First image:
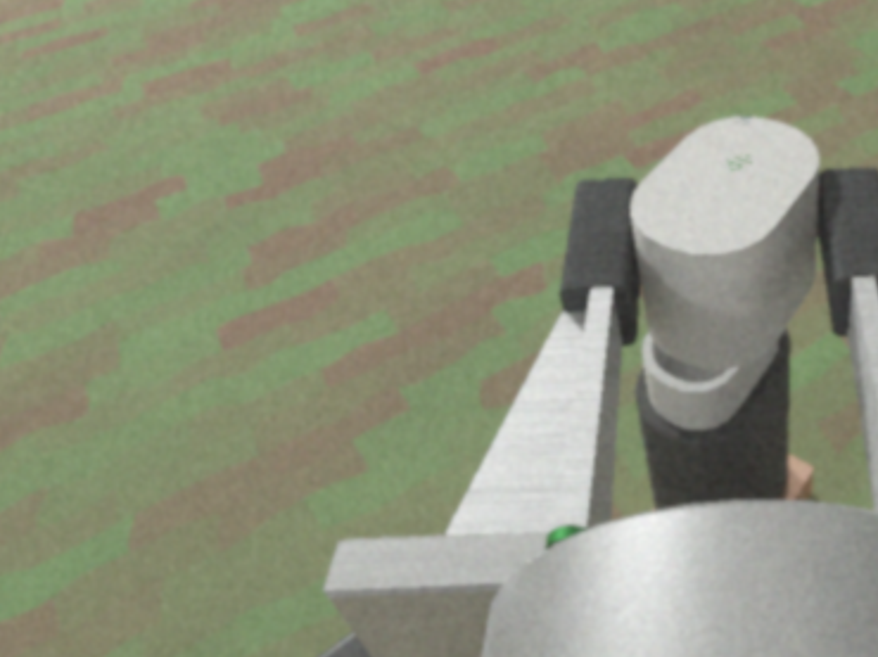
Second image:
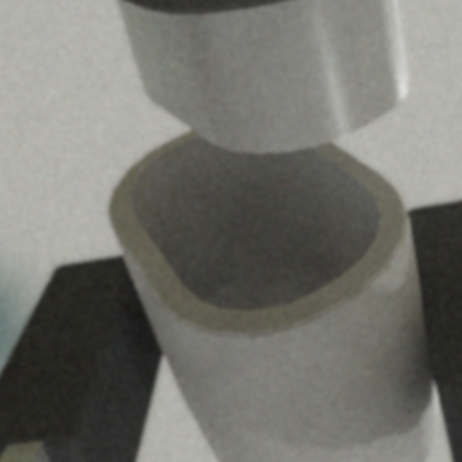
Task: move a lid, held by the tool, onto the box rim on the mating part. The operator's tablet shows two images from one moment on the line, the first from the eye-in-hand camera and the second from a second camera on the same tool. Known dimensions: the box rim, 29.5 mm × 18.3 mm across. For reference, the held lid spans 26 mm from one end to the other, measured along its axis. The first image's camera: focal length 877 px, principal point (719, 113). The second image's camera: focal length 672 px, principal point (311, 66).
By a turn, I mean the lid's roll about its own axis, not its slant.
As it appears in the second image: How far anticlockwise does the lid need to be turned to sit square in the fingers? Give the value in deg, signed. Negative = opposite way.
-32
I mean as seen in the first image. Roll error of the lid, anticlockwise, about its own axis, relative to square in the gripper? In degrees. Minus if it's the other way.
-32
